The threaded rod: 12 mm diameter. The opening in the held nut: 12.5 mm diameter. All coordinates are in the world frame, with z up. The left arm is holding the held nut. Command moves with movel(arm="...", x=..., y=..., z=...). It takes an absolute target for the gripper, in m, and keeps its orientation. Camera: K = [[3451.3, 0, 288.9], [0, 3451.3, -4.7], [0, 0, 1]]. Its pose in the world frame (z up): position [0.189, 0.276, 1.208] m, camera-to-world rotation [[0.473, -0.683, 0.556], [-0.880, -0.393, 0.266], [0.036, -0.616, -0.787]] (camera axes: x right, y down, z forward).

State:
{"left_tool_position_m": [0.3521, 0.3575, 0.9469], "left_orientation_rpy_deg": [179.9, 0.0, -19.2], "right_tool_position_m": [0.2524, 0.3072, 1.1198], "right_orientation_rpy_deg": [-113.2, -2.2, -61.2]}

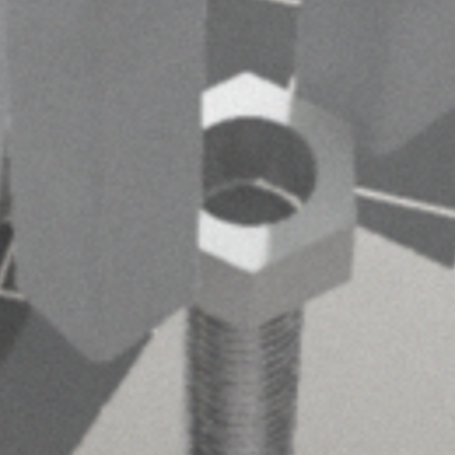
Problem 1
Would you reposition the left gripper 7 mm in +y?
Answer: movel(arm="left", x=0.3521, y=0.3645, z=0.9469)
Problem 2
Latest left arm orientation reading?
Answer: [179.9, 0.0, -19.2]
